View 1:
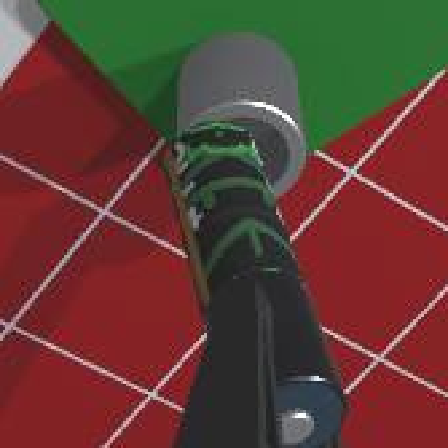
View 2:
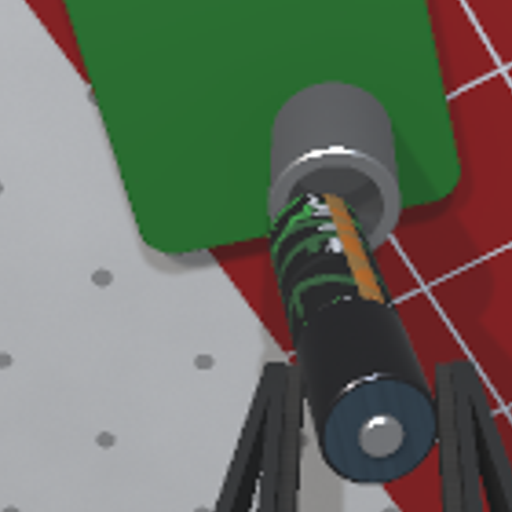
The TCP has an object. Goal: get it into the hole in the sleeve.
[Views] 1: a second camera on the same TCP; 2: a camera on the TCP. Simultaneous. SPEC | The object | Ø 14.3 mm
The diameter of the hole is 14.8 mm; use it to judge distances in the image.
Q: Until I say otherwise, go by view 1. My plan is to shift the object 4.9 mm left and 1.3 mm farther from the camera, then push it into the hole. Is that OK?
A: Not yet. That move goes the wrong way. Swing the object's tail end 11 deg left and 4 deg closer to the camera, pivoting on its tip. Move the object 4.9 mm right and 1.3 mm farther from the camera. Then guide it straight in.
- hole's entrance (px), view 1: [241, 157]
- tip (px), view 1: [209, 157]
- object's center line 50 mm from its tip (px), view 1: [291, 422]
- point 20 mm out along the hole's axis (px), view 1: [246, 241]
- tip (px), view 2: [314, 236]
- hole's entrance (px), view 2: [335, 207]
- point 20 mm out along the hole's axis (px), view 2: [338, 289]
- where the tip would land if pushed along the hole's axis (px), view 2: [314, 230]
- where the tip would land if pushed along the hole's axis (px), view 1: [209, 151]

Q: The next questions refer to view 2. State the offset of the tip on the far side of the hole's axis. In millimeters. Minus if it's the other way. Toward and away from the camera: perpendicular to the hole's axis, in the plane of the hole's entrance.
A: 4.0

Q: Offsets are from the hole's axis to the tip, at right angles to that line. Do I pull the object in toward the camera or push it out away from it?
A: Pull it in toward the camera, 4.0 mm.
